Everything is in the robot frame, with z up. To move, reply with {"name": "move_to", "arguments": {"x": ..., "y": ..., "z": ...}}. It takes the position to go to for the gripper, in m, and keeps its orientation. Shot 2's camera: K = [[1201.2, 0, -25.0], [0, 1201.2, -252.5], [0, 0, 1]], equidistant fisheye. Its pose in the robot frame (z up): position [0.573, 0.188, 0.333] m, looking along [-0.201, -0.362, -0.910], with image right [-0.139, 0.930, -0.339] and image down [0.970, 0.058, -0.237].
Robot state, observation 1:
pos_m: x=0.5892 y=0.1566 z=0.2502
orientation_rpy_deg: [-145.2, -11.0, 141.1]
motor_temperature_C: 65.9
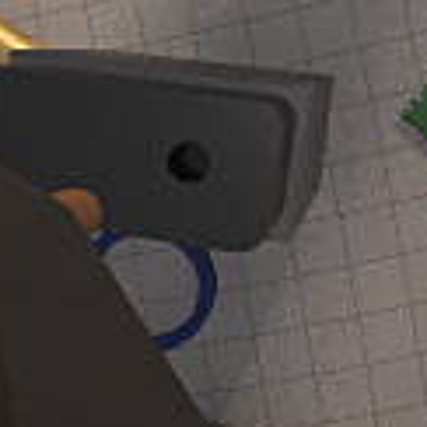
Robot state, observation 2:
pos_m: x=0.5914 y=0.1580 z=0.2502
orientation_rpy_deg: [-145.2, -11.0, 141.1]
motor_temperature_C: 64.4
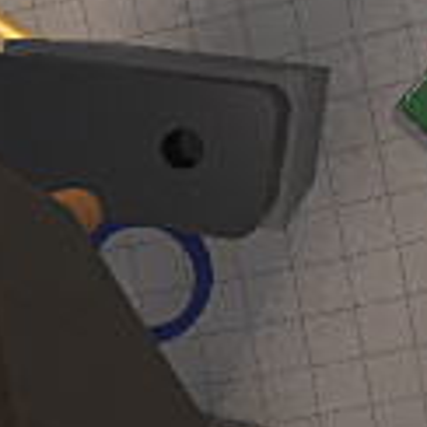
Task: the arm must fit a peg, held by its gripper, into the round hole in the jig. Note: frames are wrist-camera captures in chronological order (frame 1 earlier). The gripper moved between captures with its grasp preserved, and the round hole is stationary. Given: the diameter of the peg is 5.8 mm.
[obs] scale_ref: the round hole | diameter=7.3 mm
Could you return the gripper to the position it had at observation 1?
{"name": "move_to", "arguments": {"x": 0.5892, "y": 0.1566, "z": 0.2502}}
